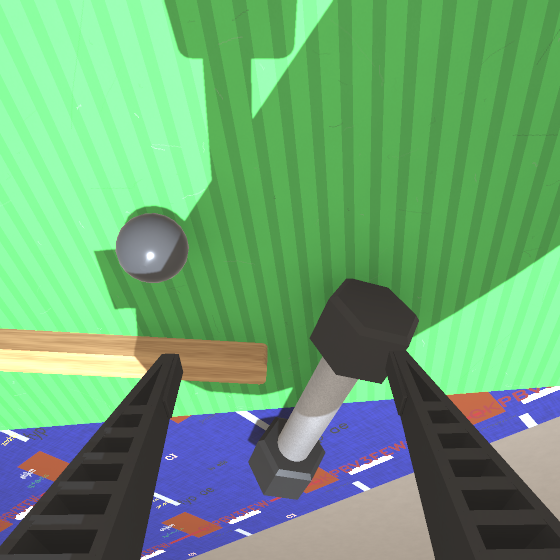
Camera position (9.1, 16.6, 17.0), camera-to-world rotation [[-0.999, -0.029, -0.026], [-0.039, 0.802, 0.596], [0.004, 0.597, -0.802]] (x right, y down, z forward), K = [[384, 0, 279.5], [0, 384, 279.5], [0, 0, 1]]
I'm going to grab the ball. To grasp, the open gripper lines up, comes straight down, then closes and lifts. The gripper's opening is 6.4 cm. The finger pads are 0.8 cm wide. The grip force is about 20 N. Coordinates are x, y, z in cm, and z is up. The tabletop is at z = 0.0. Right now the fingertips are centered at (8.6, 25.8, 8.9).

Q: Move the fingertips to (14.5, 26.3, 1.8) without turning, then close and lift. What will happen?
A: It's held firmly, and lifts cleanly.

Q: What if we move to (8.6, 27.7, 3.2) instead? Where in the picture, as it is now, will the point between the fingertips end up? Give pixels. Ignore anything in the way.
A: (280, 294)

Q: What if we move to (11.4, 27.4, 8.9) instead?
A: (197, 391)

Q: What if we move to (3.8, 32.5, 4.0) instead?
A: (369, 377)

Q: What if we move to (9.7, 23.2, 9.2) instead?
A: (248, 302)

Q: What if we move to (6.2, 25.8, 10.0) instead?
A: (365, 392)

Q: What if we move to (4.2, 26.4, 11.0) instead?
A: (438, 434)

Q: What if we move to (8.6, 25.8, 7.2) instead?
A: (283, 321)

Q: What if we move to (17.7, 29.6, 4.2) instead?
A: (81, 333)
